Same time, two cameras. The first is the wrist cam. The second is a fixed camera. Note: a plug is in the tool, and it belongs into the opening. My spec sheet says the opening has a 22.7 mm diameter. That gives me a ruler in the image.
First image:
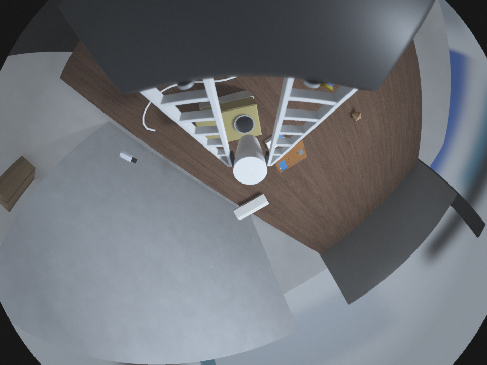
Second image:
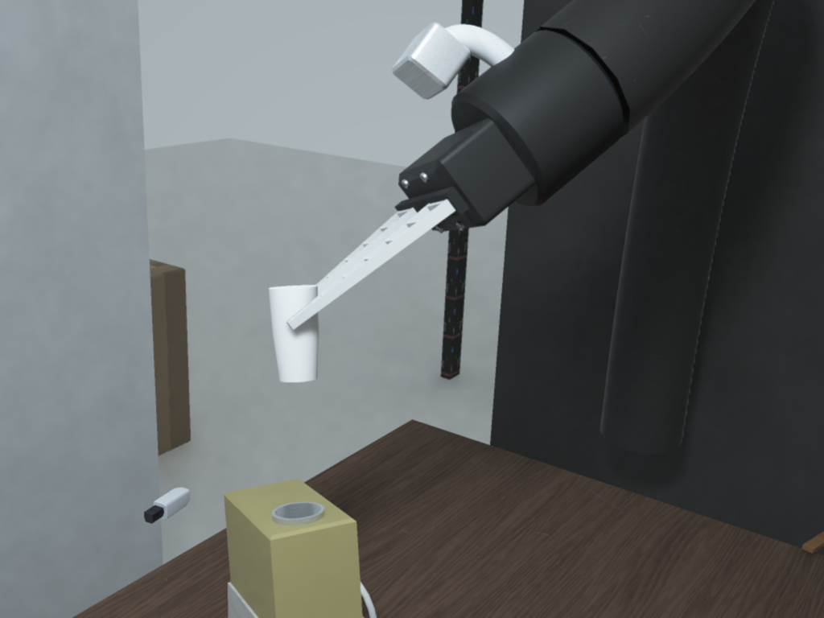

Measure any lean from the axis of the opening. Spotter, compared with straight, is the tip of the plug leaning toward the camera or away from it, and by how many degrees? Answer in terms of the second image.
Toward the camera, 3°
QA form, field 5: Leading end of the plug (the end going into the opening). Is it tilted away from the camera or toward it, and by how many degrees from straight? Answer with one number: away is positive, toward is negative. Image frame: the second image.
-3°
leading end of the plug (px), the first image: (248, 143)
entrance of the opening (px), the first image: (244, 124)
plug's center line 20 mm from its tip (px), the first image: (249, 154)
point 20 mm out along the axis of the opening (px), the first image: (245, 130)
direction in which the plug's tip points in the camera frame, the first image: [-0.02, -0.64, 0.77]
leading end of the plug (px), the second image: (298, 379)
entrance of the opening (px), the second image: (298, 510)
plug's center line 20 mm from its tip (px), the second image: (296, 338)
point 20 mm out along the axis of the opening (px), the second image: (295, 471)
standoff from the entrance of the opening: 65 mm
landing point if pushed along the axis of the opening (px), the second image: (307, 509)
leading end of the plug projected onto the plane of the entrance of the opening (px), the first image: (244, 121)
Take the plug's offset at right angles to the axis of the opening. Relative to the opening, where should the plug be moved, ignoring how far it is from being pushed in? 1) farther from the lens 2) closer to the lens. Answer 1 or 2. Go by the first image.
1
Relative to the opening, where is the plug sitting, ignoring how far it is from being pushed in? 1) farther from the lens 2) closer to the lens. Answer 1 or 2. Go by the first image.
2
